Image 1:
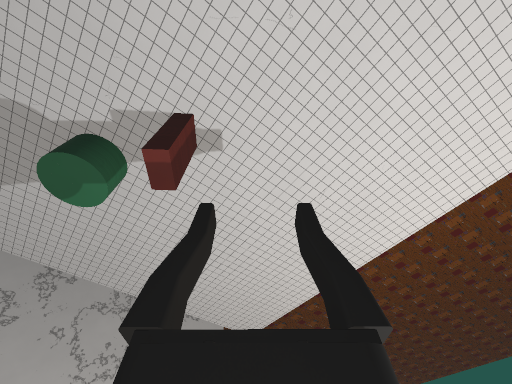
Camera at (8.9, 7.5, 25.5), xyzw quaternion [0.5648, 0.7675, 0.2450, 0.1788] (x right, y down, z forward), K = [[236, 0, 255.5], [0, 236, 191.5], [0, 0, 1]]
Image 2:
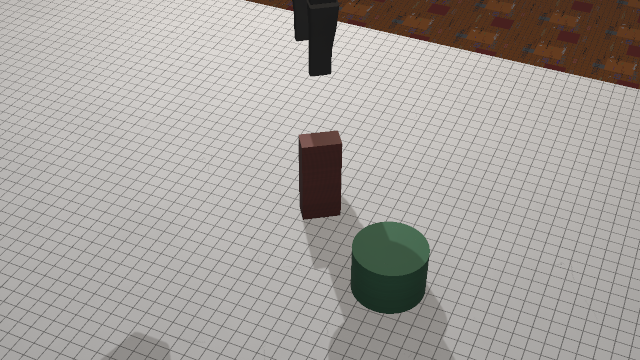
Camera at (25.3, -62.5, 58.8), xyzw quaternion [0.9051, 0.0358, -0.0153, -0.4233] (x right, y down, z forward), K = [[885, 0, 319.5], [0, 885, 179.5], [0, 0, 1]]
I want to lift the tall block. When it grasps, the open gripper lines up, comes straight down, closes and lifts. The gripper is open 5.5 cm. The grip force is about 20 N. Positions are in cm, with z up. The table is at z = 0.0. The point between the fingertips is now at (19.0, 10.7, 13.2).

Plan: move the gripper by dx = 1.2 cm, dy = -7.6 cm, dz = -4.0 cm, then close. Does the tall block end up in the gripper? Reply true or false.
false
